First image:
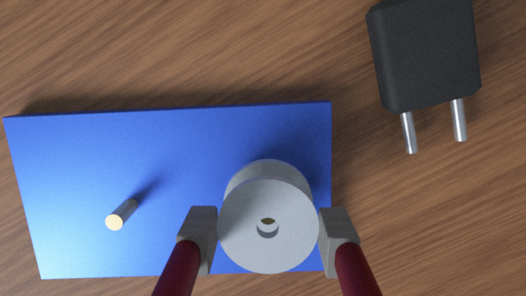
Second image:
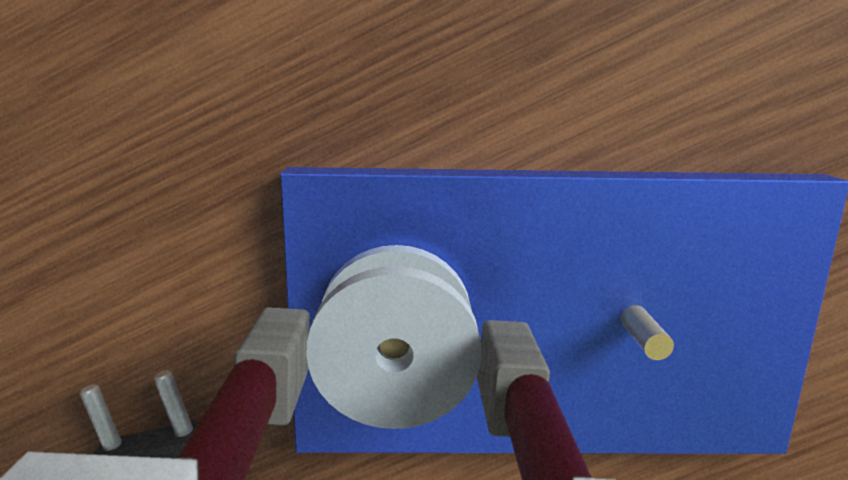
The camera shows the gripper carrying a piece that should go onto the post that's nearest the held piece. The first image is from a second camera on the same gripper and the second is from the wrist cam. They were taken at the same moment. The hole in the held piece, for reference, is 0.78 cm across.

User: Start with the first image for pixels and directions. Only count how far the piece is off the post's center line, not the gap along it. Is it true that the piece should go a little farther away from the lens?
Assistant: No
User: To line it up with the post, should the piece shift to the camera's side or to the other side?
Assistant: the camera's side
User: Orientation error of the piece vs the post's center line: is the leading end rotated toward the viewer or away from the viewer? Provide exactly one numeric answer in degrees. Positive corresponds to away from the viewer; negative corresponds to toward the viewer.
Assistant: 2
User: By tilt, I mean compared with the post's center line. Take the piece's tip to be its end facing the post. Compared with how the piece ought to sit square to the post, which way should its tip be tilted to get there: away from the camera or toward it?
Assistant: Toward it
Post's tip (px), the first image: (268, 216)
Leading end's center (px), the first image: (267, 222)
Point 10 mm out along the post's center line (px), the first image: (267, 230)
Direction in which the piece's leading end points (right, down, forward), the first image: [0.02, -0.22, 0.98]
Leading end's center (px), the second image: (395, 344)
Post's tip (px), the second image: (394, 345)
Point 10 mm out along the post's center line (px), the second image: (393, 369)
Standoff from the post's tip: 2 mm
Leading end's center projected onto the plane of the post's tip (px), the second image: (395, 340)
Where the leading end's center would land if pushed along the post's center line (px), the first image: (267, 220)
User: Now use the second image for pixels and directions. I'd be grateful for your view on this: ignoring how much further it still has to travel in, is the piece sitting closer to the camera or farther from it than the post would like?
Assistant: closer
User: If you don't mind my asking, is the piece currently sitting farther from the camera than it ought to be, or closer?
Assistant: closer
